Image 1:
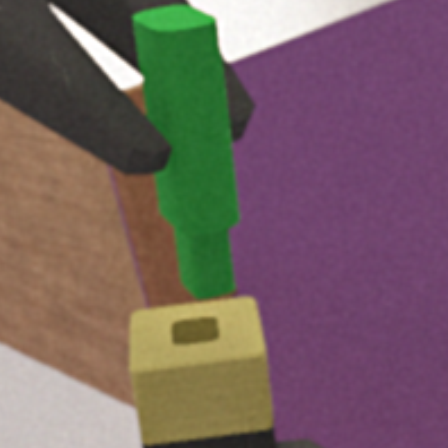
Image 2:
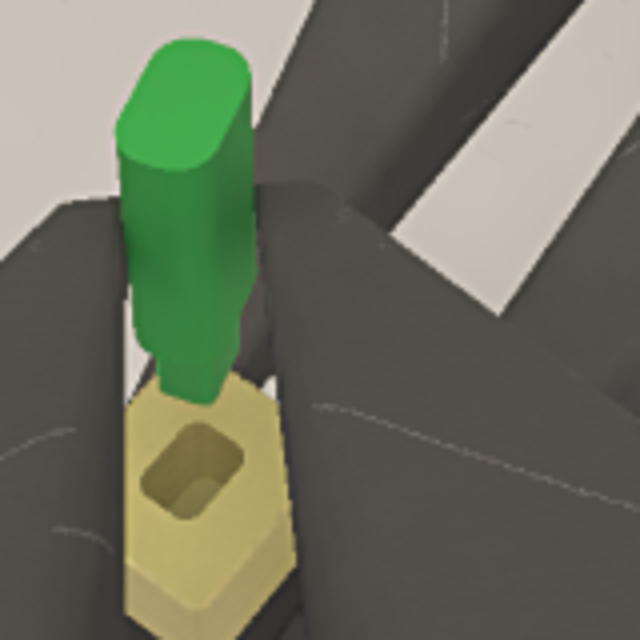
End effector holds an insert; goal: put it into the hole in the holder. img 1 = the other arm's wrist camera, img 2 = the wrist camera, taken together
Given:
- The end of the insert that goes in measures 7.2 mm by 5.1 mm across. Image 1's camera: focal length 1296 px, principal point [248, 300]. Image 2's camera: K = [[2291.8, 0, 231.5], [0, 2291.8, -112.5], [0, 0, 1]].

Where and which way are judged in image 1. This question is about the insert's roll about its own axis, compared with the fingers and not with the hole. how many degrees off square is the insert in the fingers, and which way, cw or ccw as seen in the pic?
25° cw
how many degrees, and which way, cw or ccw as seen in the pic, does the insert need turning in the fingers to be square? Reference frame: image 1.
25° ccw
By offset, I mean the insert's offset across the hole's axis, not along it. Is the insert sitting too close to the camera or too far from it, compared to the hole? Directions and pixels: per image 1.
Too close
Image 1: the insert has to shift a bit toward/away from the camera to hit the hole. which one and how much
away, 4.6 mm
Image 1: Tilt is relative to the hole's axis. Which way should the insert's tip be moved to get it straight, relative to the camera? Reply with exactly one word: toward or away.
toward
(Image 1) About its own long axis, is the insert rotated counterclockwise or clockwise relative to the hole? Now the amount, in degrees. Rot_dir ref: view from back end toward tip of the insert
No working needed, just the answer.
counterclockwise, 18 deg
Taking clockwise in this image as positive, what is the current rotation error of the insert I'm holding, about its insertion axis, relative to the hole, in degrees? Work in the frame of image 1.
-18°
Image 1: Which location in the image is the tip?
[208, 286]
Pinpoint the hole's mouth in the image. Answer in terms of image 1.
[195, 330]
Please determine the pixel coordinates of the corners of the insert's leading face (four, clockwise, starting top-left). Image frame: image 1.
[178, 281], [216, 271], [238, 292], [198, 302]
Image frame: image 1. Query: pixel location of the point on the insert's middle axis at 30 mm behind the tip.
[177, 42]
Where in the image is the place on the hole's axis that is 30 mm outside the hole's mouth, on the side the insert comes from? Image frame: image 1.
[164, 98]
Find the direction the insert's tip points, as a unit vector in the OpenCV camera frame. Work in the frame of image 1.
[0.10, 0.90, 0.42]
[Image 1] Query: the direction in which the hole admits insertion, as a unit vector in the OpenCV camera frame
[0.11, 0.92, 0.38]
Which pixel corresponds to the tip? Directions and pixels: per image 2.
[199, 366]
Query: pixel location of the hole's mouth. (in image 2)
[192, 470]
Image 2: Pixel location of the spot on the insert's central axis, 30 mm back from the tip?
[185, 127]
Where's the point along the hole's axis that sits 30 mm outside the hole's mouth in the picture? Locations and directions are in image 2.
[166, 259]
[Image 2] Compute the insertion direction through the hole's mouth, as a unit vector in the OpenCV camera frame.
[0.05, 0.69, 0.72]
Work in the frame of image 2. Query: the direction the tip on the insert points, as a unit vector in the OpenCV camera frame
[0.02, 0.71, 0.70]
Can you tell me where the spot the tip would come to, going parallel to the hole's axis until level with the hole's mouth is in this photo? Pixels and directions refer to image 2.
[205, 415]
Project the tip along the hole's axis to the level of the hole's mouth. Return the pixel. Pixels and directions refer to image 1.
[215, 342]
